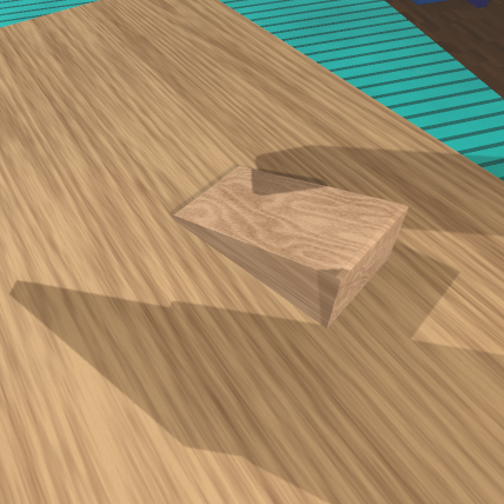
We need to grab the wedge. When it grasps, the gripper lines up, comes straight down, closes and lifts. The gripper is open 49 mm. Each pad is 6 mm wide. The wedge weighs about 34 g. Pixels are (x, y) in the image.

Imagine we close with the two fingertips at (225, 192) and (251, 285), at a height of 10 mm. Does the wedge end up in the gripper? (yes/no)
no
